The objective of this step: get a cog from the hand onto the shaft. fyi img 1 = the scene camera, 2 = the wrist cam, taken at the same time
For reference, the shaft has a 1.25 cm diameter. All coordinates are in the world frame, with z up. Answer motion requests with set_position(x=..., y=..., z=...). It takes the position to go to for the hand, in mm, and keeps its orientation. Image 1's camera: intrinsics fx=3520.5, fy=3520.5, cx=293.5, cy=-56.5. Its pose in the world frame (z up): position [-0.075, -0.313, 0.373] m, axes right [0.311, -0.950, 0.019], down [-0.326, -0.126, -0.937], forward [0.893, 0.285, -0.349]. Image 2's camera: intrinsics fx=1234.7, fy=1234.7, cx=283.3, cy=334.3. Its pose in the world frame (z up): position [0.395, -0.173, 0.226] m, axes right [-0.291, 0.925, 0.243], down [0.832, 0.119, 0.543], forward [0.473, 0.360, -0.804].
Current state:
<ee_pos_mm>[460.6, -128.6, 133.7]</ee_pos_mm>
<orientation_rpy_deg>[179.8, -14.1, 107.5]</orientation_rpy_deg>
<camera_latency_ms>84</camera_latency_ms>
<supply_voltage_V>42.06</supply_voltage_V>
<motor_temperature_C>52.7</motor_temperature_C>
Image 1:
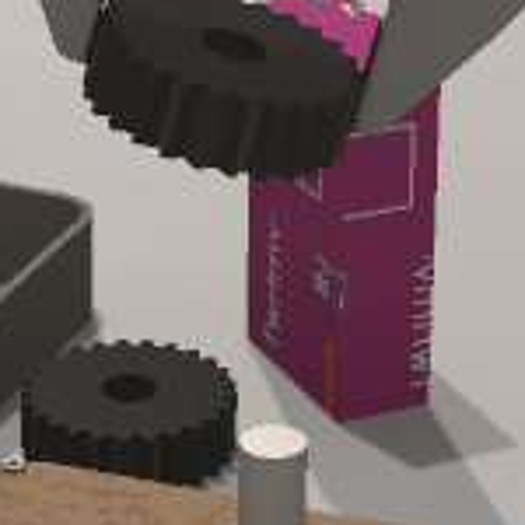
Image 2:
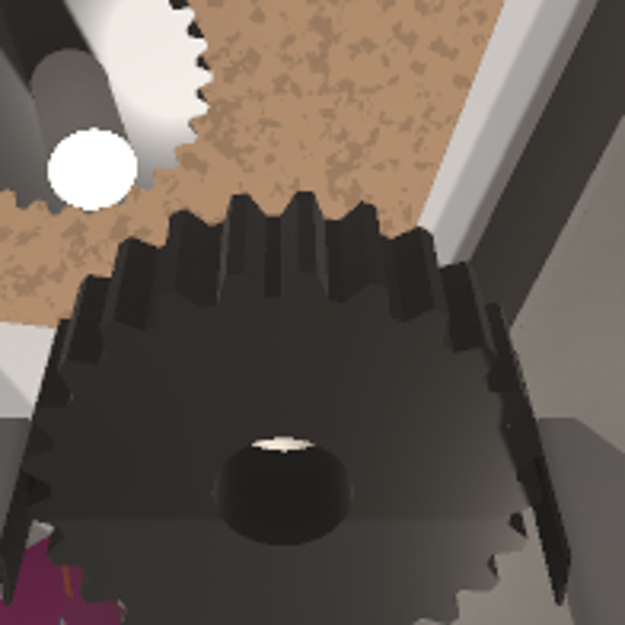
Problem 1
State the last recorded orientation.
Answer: [179.8, -14.1, 107.5]
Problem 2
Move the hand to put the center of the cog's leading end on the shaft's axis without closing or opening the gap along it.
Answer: set_position(x=468.6, y=-138.3, z=133.7)
